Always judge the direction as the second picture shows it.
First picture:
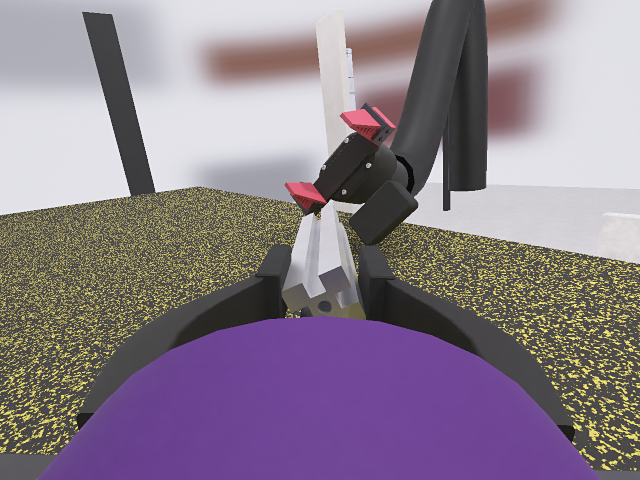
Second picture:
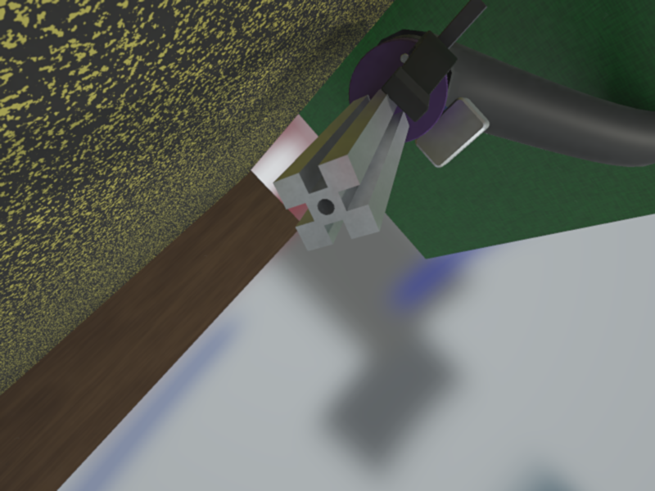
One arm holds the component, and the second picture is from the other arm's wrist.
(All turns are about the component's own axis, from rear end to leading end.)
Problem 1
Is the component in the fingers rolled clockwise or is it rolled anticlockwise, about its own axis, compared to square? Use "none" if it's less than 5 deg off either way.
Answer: Clockwise

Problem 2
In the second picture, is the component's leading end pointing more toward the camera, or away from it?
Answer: Toward
